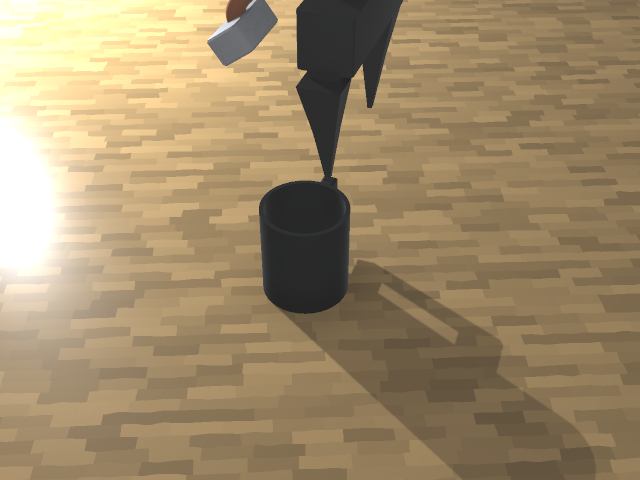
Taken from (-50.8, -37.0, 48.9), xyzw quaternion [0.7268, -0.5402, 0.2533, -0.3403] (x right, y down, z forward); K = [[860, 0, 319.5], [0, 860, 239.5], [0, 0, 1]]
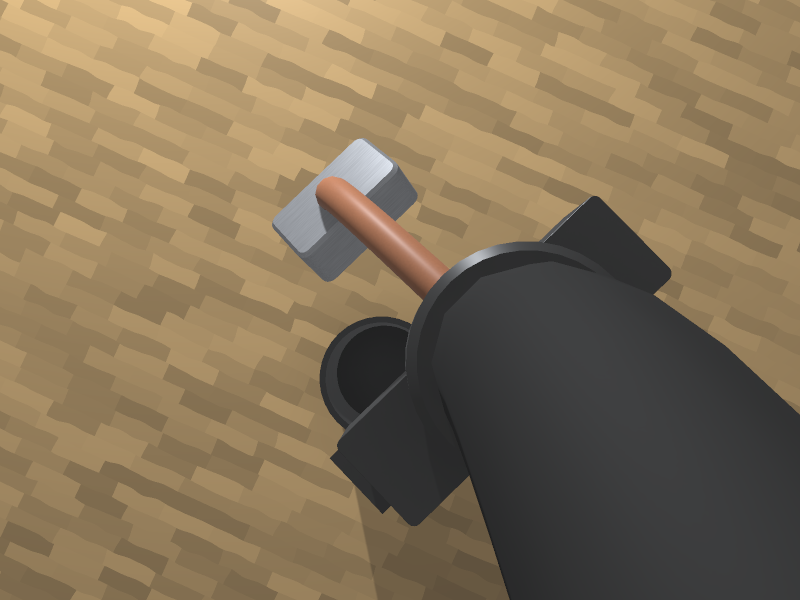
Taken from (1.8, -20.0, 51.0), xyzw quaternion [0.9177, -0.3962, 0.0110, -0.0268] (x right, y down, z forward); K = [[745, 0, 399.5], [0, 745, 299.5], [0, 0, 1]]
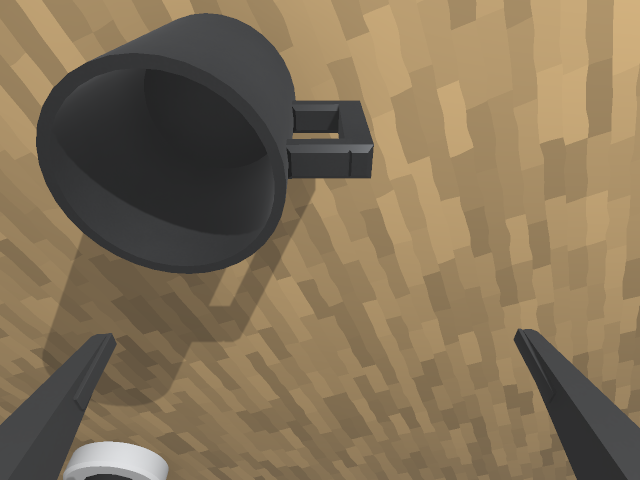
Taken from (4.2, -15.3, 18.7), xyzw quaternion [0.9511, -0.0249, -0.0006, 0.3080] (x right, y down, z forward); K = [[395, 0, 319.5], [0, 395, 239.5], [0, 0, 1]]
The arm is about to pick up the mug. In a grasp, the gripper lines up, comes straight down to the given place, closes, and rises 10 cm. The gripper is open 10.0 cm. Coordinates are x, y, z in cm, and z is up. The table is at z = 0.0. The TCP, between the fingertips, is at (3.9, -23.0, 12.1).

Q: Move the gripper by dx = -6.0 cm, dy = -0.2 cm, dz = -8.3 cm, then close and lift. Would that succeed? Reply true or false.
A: false

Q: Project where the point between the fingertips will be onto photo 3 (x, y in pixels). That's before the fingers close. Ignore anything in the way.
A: (173, 191)

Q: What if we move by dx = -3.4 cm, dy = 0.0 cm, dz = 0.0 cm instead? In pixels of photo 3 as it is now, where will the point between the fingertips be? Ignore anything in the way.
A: (180, 341)

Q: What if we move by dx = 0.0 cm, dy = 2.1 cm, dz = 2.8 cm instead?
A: (310, 383)

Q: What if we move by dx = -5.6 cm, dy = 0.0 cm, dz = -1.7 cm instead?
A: (122, 297)

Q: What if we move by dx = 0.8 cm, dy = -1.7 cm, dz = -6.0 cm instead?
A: (337, 244)

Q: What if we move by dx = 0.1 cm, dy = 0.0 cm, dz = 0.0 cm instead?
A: (318, 335)

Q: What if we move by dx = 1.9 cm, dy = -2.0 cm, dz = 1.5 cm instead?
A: (397, 433)
